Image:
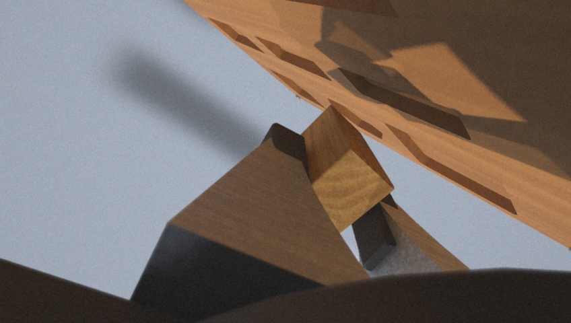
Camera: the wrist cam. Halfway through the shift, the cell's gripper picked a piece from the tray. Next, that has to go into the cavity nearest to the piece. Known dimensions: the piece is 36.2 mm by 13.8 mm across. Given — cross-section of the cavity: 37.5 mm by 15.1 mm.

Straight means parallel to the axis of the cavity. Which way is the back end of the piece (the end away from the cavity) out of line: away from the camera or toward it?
Away from the camera
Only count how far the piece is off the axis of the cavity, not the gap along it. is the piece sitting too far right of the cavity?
no
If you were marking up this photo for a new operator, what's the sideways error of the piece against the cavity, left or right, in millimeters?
Left, 2 mm
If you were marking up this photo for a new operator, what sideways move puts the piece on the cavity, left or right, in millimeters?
Right, 2 mm
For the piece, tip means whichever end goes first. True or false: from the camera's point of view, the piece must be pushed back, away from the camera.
True
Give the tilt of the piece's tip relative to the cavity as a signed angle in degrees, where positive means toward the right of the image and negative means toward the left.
+11.6°
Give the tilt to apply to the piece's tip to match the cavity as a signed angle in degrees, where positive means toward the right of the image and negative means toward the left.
-11.6°
